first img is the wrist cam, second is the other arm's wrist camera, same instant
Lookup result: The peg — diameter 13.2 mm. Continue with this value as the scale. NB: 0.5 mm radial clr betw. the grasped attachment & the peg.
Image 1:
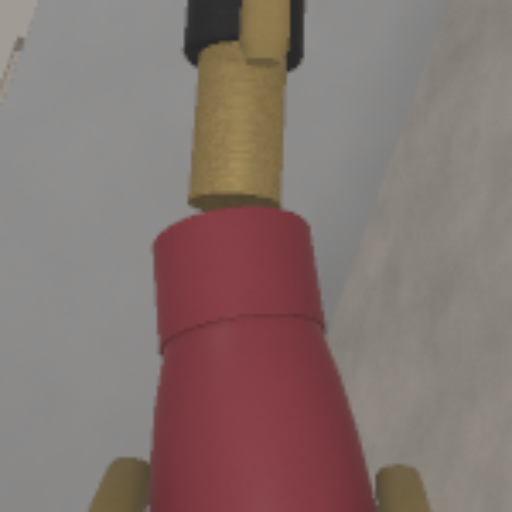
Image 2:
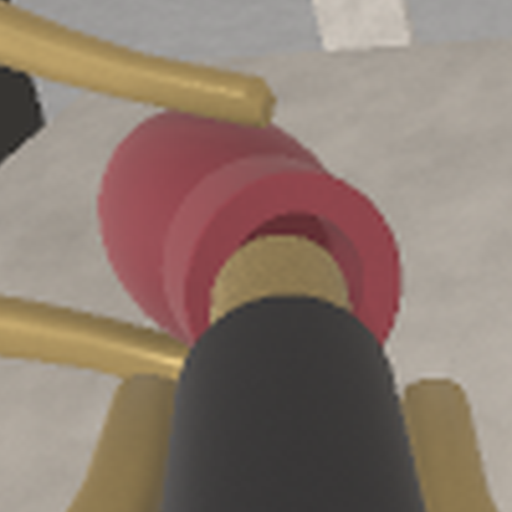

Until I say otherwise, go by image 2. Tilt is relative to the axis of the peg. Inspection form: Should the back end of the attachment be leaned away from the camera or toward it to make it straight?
The back end should be leaned 7° toward the camera.
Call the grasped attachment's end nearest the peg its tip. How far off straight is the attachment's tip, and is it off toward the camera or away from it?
7°, toward the camera
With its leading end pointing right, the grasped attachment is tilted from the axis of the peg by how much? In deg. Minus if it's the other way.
12
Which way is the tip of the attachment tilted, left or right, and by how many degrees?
Right, 12 degrees
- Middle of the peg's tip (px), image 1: (234, 204)
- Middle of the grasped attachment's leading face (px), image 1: (232, 239)
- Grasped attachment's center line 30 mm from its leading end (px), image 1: (256, 461)
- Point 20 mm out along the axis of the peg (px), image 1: (226, 350)
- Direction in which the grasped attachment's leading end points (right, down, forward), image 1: [-0.14, -0.84, 0.53]
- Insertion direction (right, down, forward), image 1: [0.03, -0.93, 0.38]
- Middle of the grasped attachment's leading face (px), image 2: (295, 285)
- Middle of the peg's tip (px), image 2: (280, 302)
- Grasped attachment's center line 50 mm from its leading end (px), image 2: (208, 213)
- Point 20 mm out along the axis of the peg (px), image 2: (276, 237)
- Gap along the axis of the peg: 4.6 mm
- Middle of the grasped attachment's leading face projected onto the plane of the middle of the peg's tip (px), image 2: (297, 302)
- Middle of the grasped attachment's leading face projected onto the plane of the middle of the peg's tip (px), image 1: (233, 207)
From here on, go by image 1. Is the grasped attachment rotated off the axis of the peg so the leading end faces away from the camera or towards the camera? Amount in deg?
Away, 11°
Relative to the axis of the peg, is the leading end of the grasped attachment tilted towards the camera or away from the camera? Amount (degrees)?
Away, 11°
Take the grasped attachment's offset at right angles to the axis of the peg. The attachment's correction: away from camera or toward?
Toward the camera.
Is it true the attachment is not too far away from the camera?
No
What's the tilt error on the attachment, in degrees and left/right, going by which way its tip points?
9° left
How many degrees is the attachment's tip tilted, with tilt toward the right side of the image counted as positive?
-9°
